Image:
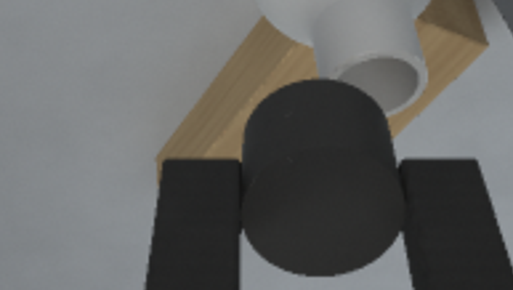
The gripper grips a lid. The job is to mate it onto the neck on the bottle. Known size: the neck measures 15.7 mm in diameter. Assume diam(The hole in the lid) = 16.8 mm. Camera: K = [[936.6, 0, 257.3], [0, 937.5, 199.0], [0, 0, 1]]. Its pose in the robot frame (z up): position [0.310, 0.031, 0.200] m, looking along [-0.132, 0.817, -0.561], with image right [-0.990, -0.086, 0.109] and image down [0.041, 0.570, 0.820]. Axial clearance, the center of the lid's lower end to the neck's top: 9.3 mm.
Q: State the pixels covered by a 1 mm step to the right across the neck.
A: 6.9
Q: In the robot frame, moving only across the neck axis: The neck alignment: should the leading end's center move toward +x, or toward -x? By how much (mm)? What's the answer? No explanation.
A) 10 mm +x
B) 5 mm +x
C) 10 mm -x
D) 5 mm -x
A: C
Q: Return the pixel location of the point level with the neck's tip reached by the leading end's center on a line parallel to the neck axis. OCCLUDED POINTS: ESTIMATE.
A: (307, 92)
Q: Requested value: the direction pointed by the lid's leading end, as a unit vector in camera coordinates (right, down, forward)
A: [0.00, -0.60, 0.80]
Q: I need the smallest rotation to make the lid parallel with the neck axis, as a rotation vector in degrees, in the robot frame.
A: [-18, -8, 0]
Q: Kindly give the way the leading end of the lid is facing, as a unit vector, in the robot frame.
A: [-0.13, 0.31, -0.94]
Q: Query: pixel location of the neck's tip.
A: (375, 87)
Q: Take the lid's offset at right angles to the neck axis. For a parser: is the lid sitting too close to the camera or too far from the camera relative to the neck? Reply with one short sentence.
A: It is too close to the camera.
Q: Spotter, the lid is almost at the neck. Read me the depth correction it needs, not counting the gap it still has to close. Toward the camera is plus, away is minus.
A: -2 mm
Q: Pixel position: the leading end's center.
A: (316, 142)
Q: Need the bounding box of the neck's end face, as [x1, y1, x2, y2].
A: [322, 50, 428, 121]
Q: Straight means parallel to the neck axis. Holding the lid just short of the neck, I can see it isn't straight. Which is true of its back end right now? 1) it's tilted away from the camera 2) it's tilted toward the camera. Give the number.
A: 2
